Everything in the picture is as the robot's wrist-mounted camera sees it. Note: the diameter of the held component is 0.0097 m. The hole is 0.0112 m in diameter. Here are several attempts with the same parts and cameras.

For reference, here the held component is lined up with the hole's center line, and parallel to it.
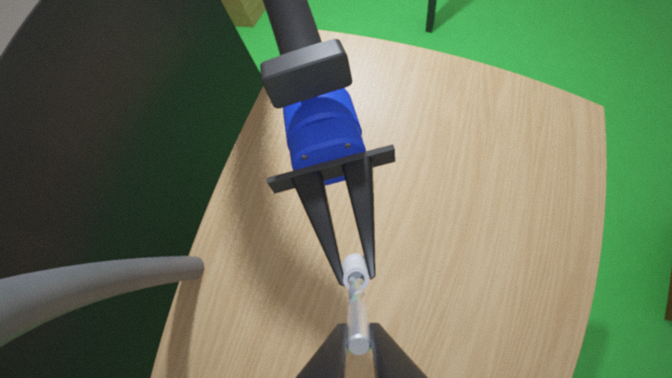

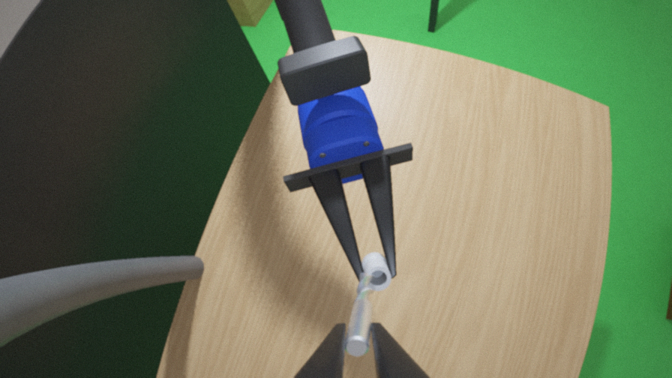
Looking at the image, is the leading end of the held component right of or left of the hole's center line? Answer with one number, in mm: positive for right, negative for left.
-7
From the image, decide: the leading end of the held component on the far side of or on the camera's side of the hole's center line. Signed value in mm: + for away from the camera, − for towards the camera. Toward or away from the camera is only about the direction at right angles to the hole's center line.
-3
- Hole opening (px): (378,278)
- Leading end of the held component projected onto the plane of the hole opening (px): (367,276)
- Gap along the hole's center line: 1 mm

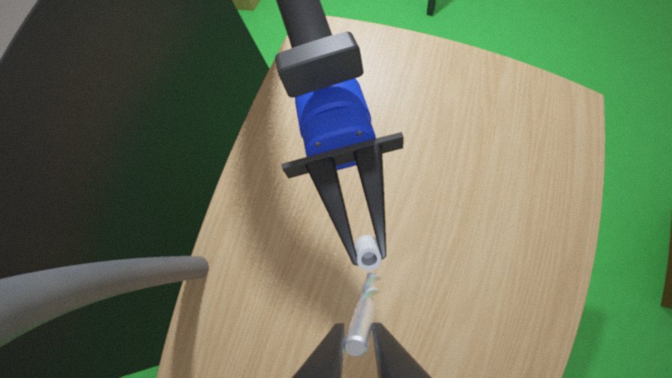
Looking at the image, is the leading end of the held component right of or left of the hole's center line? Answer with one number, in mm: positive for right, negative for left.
1
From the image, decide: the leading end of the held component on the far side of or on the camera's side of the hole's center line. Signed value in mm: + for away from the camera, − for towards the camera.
5
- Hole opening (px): (369,259)
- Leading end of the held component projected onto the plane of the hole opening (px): (372,266)
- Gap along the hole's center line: 22 mm

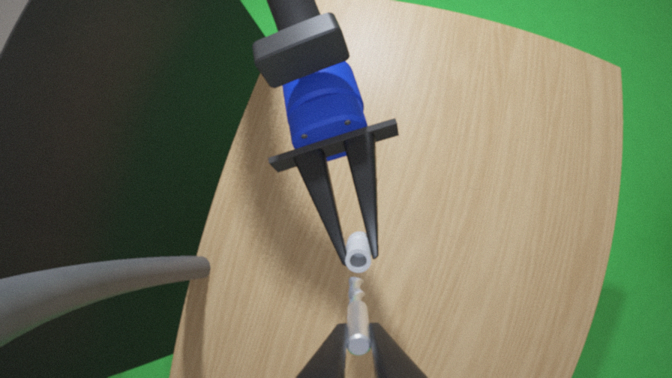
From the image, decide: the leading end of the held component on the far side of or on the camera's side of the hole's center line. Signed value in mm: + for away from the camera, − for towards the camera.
11
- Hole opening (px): (358,261)
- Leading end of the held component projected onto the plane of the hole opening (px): (356,276)
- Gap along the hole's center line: 7 mm

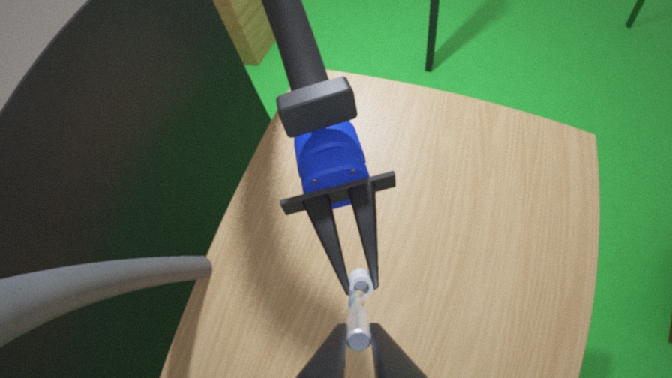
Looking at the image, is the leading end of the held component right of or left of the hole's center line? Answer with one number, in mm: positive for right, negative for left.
-4
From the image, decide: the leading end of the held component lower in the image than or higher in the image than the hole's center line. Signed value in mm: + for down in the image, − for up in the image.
-1
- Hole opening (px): (361,288)
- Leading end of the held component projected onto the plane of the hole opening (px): (356,286)
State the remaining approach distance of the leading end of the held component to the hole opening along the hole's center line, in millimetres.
Unclear from nearly end-on: roughly 13 to 37 mm. A look from the side would help.
